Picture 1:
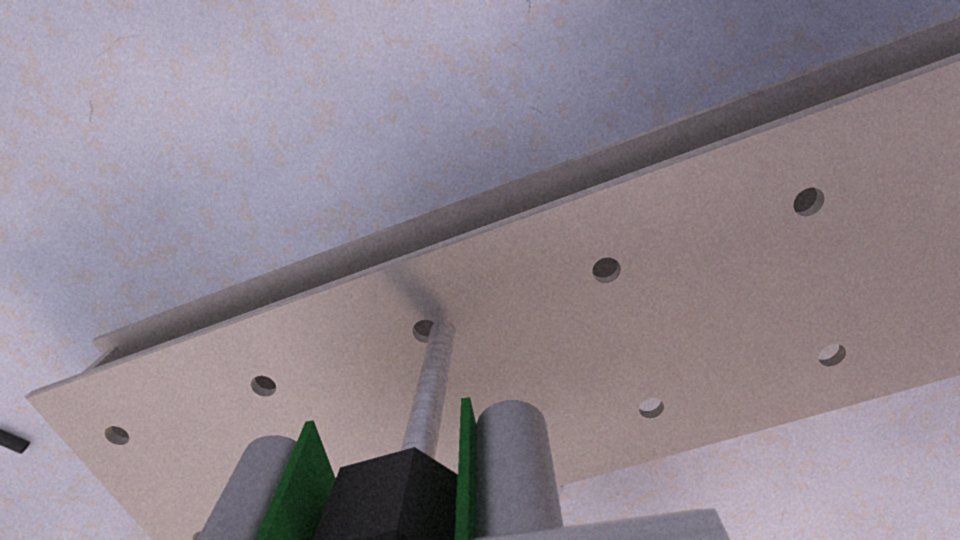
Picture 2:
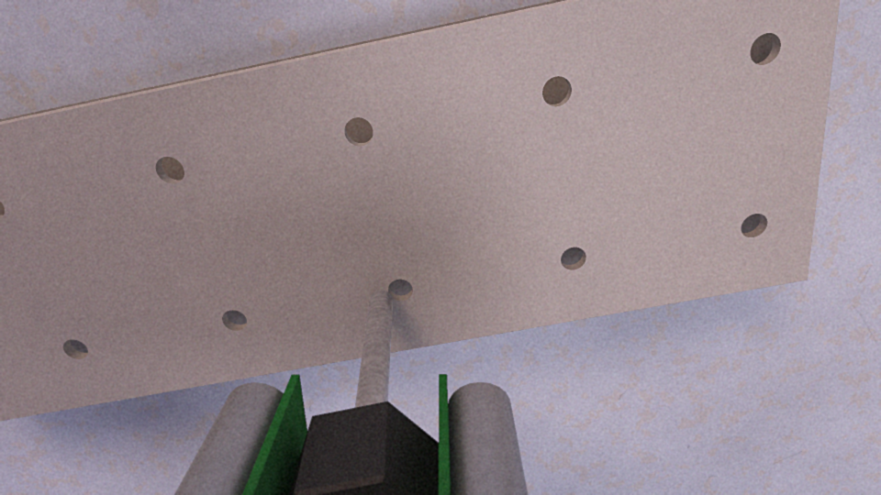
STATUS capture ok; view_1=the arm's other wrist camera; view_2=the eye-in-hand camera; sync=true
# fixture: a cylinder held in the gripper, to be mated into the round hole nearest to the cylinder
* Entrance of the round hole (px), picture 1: (425, 331)
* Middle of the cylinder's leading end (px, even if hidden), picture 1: (443, 329)
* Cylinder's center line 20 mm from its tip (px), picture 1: (430, 395)
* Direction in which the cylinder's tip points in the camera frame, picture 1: [0.05, -0.42, 0.90]
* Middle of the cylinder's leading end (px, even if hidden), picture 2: (381, 298)
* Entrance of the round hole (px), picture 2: (400, 290)
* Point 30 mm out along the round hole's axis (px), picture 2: (390, 383)
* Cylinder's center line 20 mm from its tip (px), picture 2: (375, 357)
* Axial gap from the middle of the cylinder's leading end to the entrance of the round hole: 1.9 mm
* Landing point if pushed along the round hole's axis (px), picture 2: (382, 293)
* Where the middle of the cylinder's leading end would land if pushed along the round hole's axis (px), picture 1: (444, 324)

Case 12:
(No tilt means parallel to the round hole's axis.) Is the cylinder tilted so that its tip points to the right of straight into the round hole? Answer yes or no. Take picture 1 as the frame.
yes

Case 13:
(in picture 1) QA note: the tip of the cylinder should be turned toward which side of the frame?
Left

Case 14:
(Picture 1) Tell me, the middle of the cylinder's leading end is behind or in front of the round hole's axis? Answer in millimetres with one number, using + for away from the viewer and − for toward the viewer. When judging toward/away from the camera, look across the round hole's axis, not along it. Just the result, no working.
-2.1

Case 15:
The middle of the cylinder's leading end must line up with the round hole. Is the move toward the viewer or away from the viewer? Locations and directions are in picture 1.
Away

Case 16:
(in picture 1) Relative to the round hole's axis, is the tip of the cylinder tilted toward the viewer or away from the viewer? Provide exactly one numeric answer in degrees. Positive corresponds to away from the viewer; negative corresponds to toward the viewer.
-1

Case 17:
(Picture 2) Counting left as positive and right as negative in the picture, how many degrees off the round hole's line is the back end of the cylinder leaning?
-2°

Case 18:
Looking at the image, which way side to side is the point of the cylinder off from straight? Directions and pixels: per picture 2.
Left

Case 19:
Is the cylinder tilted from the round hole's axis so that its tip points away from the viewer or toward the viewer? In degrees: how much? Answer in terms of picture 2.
0 degrees
